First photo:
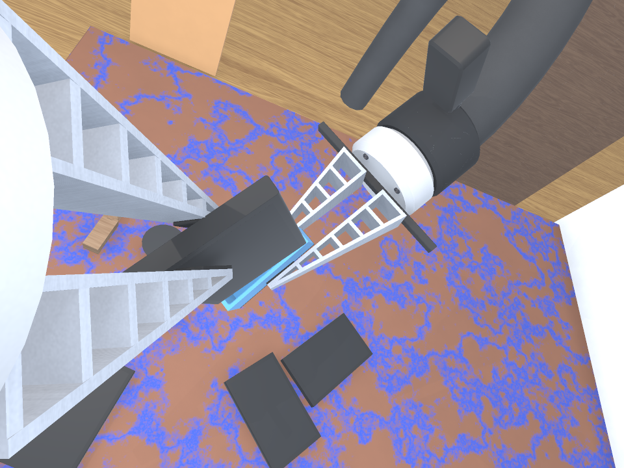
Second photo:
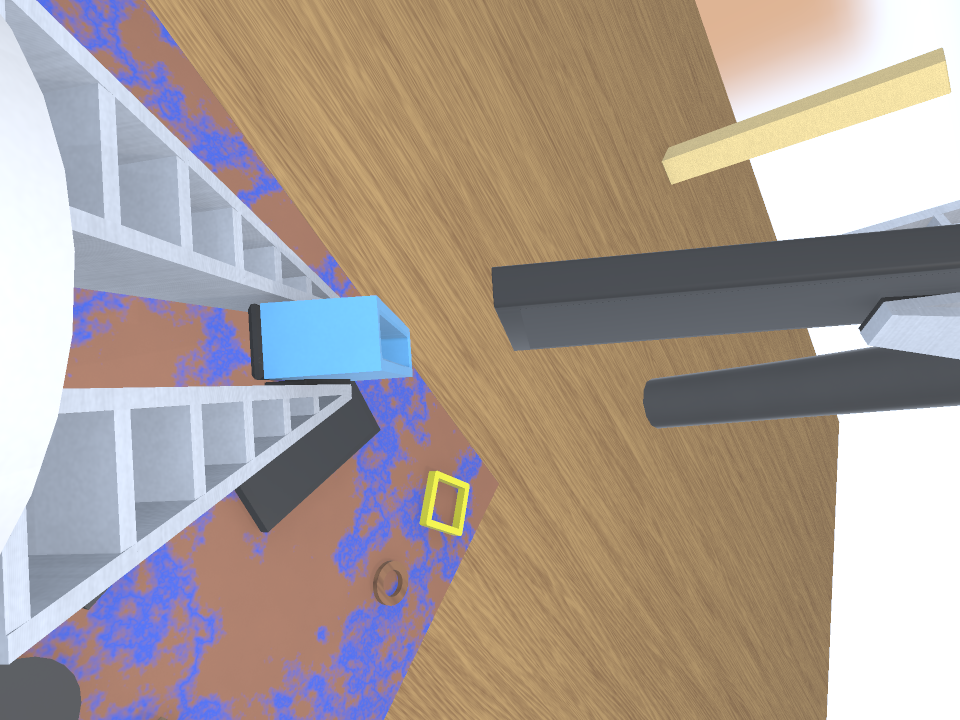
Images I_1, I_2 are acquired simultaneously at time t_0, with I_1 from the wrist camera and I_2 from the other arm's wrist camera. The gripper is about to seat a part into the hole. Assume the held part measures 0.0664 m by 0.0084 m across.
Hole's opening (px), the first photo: (261, 268)
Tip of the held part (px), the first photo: (258, 268)
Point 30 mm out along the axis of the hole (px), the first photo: (246, 267)
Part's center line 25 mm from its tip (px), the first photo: (249, 263)
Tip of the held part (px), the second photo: (504, 317)
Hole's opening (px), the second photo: (398, 345)
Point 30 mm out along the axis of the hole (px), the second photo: (515, 336)
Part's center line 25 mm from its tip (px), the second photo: (606, 308)
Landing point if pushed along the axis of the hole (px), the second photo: (395, 325)
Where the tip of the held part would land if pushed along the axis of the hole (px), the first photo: (270, 268)

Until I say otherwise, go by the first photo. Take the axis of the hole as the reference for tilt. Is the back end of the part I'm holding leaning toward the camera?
Yes.

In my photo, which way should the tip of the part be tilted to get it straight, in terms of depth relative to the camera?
Toward the camera

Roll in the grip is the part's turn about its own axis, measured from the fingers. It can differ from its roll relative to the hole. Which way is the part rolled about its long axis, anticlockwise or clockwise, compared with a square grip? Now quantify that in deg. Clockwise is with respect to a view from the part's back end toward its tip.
29.7 deg anticlockwise

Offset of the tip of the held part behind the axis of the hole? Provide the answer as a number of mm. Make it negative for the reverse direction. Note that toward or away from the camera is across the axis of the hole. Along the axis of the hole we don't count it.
-6.8

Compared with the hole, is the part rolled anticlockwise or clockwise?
Clockwise

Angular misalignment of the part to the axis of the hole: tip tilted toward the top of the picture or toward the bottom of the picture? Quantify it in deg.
5.1 deg down

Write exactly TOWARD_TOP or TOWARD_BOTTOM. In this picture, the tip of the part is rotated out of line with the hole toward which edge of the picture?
TOWARD_BOTTOM

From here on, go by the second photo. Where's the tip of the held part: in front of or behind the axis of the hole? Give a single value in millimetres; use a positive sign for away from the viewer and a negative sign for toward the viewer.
-4.4

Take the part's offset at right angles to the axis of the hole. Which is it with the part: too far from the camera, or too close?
Too close to the camera, 4.4 mm.
